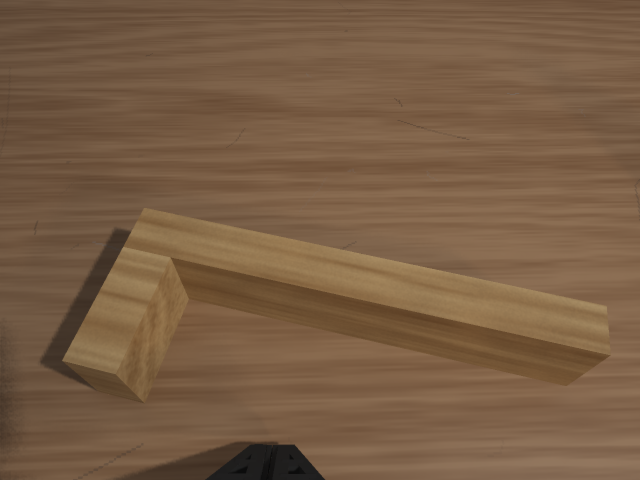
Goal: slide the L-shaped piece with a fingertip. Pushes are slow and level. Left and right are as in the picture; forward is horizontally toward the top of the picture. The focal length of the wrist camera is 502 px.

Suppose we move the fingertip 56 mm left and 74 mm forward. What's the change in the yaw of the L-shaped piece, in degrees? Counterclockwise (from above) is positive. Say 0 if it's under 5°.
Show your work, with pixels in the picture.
The push goes from [272, 451] to [129, 230].
In the picture, it goes mostly up.
The center of mass is at [311, 302]. Projected to the push's height, it's at [311, 312].
The push's line passes left of the center of mass.
Pushing up, left of the center of mass, turns it clockwise.
Answer: -28
